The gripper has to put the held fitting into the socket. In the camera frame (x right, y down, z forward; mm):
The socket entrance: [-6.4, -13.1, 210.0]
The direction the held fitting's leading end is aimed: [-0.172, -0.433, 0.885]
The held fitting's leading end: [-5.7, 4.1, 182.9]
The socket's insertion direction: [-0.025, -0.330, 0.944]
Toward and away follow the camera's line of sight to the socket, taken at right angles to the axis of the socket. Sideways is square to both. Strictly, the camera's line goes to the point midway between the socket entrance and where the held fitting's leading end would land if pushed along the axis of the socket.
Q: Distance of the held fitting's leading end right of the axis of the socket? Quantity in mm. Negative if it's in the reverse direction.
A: +0.1
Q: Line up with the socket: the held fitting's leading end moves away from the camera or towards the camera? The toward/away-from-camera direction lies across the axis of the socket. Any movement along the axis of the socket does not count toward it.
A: Towards
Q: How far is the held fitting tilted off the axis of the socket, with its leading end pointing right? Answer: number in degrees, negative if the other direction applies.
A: -9
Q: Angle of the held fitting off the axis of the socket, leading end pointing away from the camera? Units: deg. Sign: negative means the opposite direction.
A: -7
